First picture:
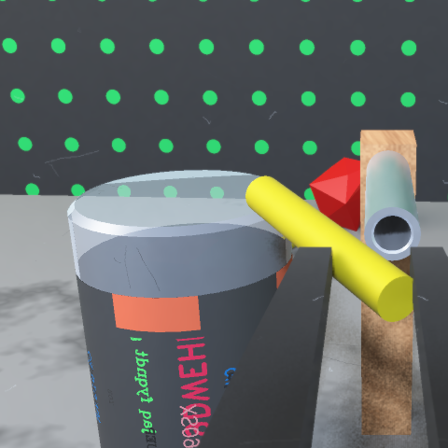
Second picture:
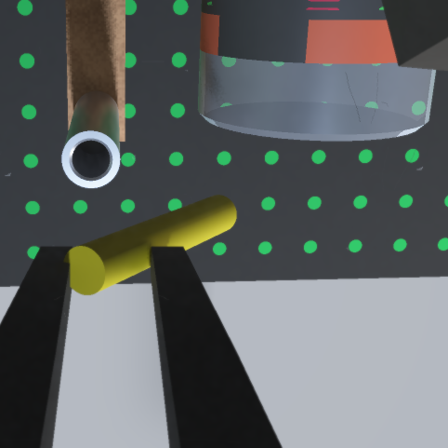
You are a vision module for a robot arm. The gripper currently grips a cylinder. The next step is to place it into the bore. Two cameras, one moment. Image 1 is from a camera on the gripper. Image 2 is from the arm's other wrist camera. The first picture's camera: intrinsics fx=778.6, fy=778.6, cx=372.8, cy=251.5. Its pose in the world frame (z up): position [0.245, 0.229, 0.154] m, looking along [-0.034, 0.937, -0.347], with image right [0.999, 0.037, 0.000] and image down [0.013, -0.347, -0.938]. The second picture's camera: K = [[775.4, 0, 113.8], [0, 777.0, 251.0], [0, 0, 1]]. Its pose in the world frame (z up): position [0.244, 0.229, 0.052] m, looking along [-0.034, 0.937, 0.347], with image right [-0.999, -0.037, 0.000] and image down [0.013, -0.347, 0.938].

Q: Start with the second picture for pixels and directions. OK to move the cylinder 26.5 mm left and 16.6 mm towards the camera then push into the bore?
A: Not yet. Tilt the cylinder's tail end 30 degrees right and 12 degrees away from the camera, pivoting on its tip. Then make that move, and push it straight in.
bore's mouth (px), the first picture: (392, 234)
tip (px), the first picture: (263, 194)
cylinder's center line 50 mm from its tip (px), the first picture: (380, 285)
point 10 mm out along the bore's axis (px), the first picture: (393, 248)
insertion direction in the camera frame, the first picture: [0.00, -0.35, 0.94]
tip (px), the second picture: (219, 213)
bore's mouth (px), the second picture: (90, 159)
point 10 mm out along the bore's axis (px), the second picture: (89, 170)
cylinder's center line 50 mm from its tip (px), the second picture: (102, 263)
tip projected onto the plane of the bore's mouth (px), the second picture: (216, 206)
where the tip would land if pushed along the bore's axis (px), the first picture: (266, 188)

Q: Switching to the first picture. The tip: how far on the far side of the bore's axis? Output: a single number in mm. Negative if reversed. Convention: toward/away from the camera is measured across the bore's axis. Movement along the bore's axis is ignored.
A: -5.7
